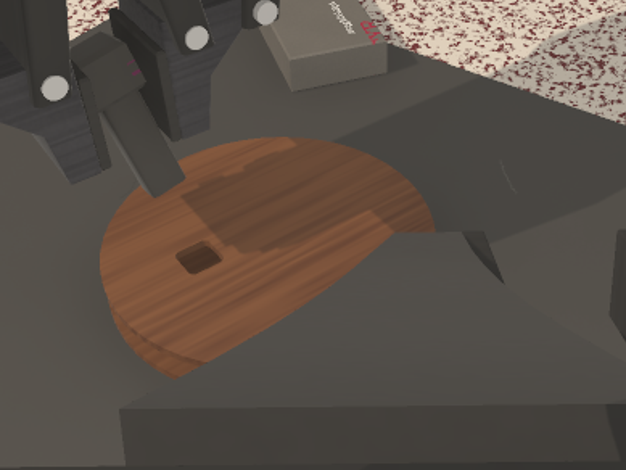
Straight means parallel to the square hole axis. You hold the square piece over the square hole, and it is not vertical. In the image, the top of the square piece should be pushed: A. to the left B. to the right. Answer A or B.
B
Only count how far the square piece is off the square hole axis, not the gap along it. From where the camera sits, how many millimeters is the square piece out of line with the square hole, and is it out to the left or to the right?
4.2 mm, to the left
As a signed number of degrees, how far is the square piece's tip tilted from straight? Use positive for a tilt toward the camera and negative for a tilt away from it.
+10°
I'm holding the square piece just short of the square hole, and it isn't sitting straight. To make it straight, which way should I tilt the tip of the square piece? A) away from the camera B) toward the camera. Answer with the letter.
A
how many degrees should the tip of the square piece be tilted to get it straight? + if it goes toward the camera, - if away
-10°
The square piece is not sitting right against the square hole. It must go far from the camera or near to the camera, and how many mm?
Near to the camera, by 9.2 mm.
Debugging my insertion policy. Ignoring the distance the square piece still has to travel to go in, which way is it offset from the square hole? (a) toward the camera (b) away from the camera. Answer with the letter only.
b
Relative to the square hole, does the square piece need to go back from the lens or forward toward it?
Forward toward the lens, 9.2 mm.
